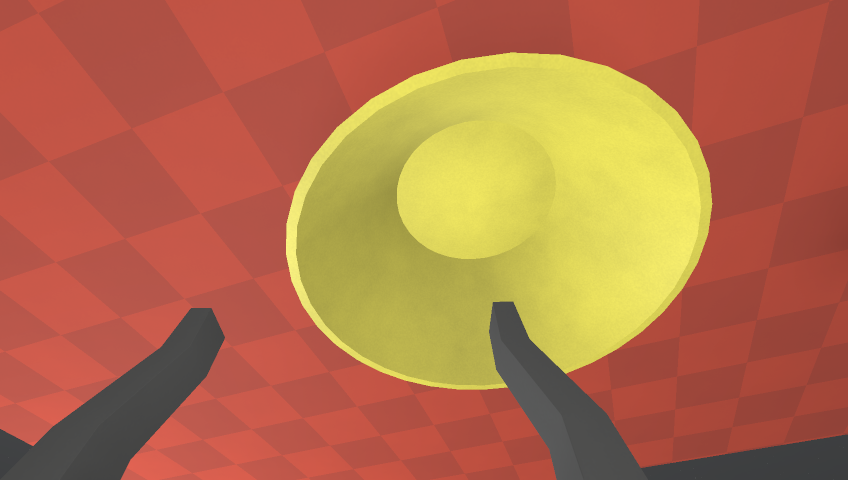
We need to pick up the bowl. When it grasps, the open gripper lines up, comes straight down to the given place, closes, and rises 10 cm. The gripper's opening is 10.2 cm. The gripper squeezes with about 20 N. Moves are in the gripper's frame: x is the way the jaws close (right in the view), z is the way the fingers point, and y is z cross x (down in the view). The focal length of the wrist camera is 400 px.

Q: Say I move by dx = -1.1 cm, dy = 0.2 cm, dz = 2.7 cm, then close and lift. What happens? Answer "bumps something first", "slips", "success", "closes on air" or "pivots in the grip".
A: pivots in the grip
